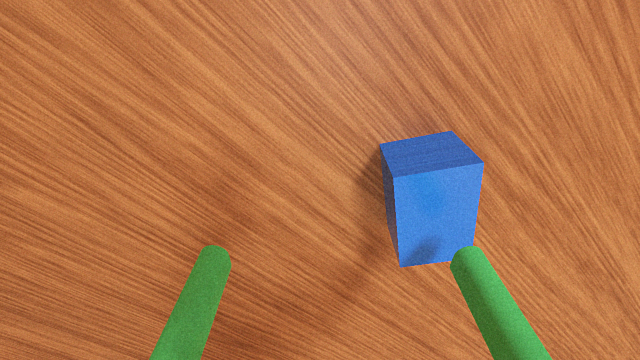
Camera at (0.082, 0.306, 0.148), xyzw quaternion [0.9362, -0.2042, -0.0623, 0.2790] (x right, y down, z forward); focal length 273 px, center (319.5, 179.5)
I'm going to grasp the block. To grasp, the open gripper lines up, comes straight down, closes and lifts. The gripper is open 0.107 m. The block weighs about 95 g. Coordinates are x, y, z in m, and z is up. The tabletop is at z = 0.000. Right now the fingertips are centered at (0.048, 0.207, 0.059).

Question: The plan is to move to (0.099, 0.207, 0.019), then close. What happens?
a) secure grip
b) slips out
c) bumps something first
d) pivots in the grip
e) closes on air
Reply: a

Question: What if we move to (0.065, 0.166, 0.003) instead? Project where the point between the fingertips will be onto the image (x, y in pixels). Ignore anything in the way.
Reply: (381, 226)

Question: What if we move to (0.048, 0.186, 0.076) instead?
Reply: (360, 316)

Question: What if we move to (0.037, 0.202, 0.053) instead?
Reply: (324, 262)

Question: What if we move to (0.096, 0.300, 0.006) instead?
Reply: (355, 1)
